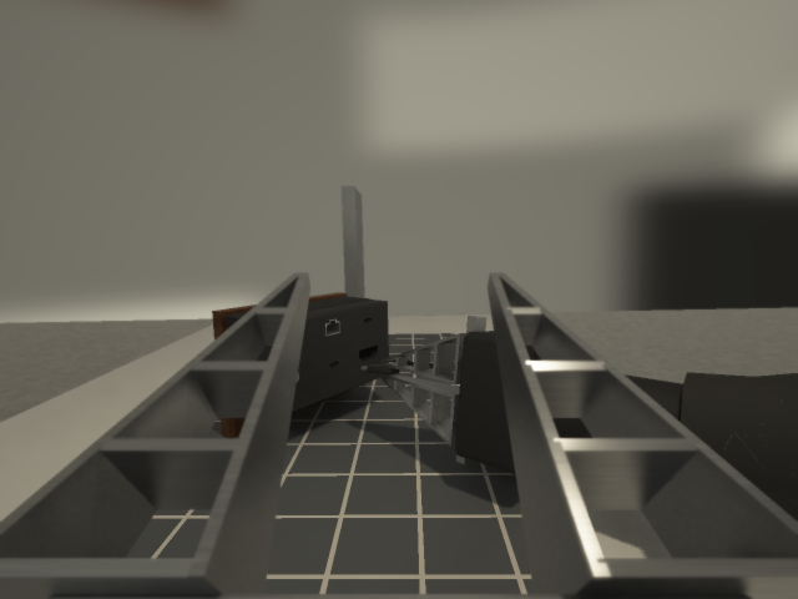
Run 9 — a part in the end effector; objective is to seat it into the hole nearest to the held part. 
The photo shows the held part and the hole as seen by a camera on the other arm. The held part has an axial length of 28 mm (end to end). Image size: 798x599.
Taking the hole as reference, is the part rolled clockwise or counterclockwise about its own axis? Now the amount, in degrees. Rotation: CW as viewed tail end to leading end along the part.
Can't tell exactly from this view: somewhere between 35.0° clockwise and 2.0° counterclockwise. A closer look or another angle would help.

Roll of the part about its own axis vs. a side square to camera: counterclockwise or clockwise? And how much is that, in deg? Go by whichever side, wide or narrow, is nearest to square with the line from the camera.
Can't tell exactly from this view: probably between 23.0° clockwise and 13.0° counterclockwise. I'd look again from closer, or from another side.

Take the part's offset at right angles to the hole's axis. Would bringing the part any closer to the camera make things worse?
No

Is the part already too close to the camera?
No

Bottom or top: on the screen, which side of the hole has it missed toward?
top

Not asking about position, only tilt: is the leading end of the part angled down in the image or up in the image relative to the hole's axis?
down

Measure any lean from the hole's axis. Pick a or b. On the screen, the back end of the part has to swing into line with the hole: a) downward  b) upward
a
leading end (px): [364, 367]
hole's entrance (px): [334, 364]
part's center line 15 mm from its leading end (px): [380, 369]
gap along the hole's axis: 22.4 mm
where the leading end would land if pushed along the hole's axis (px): [343, 362]
